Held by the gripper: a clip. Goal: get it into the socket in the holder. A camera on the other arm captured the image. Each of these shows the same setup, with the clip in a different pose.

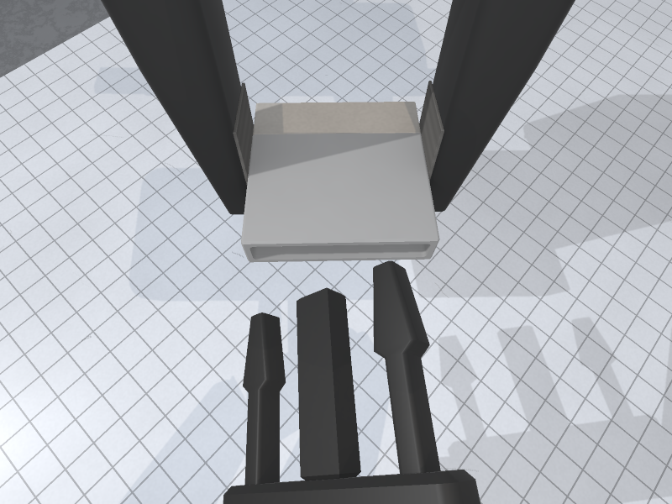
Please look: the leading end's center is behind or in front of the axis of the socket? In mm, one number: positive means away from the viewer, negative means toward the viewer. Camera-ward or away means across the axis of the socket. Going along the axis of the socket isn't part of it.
-5.5
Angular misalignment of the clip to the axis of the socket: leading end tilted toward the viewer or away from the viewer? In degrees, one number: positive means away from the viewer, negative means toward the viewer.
0
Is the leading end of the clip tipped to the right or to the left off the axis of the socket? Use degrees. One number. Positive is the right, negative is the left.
-3
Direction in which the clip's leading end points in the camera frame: [-0.07, -0.87, 0.49]

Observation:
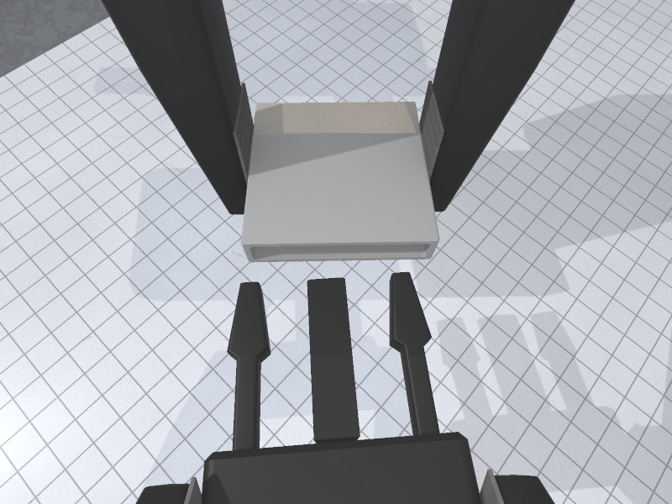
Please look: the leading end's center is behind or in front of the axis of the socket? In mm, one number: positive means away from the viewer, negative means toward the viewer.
-1.0
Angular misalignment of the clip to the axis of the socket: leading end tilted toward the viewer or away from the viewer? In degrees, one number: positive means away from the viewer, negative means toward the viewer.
0
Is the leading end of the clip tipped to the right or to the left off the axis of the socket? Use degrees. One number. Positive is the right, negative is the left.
-3
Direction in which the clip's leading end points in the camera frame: [-0.07, -0.87, 0.49]

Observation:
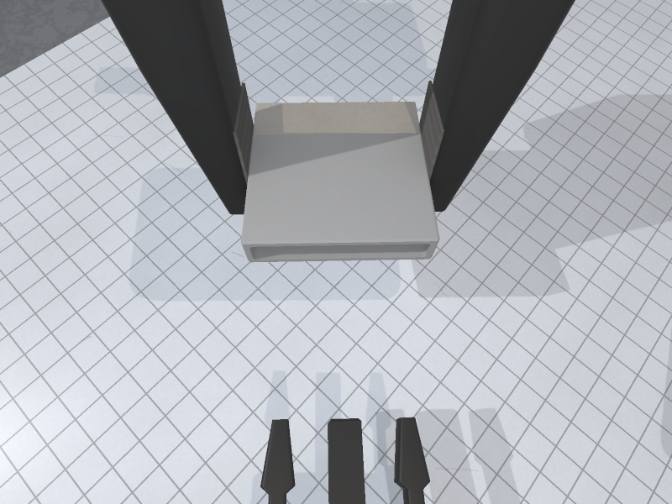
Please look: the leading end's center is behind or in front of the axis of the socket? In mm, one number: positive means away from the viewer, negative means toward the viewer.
+24.2
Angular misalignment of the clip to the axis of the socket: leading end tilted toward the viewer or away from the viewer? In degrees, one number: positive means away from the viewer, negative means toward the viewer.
0
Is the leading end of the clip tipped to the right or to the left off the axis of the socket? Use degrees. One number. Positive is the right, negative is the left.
0
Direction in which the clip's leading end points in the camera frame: [-0.03, -0.88, 0.48]

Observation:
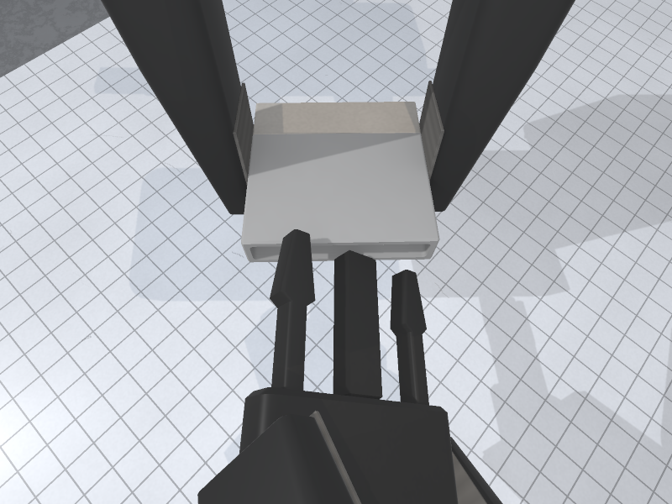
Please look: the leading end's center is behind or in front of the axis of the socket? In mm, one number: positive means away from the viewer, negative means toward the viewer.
+1.7
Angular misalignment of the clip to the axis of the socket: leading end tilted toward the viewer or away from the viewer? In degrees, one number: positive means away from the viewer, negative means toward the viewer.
-1
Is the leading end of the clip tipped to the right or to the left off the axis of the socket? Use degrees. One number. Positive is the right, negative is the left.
+2
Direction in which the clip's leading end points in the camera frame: [0.01, -0.88, 0.47]

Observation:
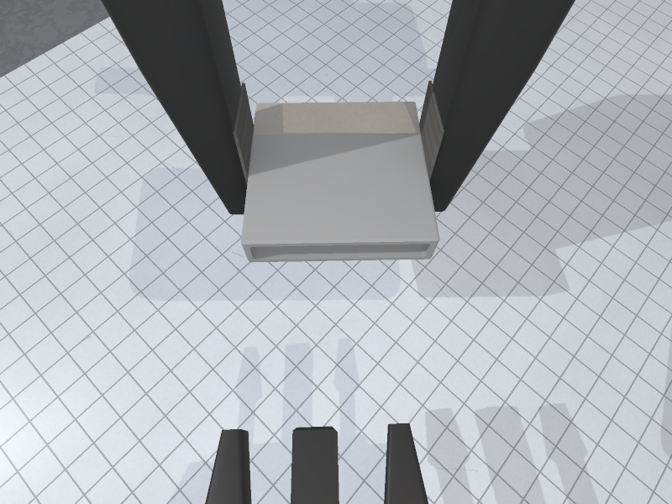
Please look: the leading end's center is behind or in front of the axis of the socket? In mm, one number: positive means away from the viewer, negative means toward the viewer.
+4.1
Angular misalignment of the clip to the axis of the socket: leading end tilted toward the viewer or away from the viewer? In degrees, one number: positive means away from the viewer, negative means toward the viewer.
0
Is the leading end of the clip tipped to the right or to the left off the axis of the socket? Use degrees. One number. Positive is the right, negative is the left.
0
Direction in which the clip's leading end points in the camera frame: [-0.02, -0.87, 0.49]

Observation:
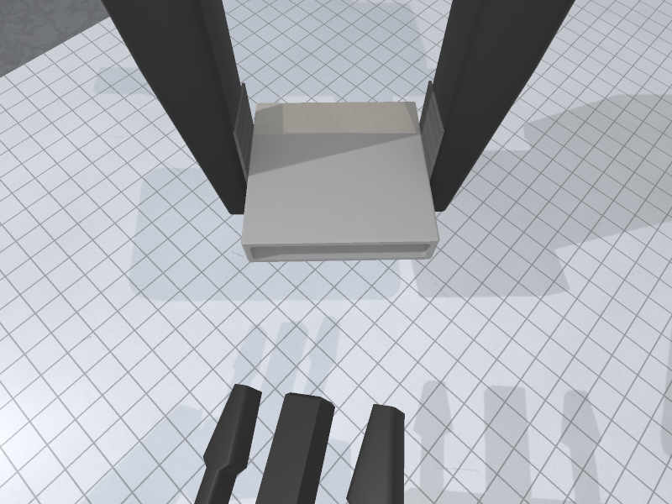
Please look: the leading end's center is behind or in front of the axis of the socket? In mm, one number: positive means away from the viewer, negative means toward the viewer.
-0.1
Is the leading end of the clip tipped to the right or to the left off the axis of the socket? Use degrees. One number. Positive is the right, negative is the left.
+14
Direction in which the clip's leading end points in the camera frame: [0.22, -0.85, 0.48]
